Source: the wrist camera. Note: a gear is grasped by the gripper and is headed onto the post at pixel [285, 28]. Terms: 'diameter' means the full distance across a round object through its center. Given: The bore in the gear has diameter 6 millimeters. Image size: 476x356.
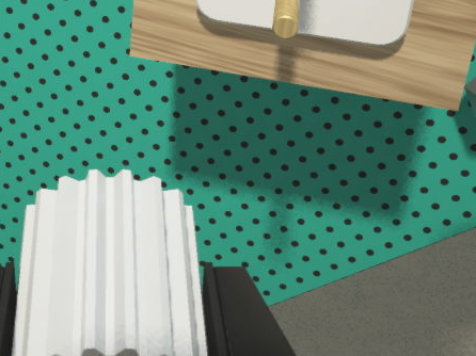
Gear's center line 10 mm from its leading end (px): (109, 293)
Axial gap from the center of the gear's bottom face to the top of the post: 65 mm
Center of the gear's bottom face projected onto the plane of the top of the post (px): (185, 28)
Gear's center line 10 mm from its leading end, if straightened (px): (88, 273)

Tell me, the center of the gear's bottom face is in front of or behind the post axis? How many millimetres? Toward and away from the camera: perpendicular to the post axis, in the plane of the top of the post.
6 mm behind

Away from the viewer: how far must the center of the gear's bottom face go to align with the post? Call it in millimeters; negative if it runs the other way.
-6

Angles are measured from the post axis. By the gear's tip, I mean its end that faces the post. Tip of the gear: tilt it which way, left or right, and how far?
16° to the right

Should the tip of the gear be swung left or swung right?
It should be swung right.

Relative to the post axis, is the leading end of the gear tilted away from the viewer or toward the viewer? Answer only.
Toward

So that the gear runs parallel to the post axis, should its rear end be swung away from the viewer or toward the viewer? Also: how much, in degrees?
17° toward
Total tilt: 23°
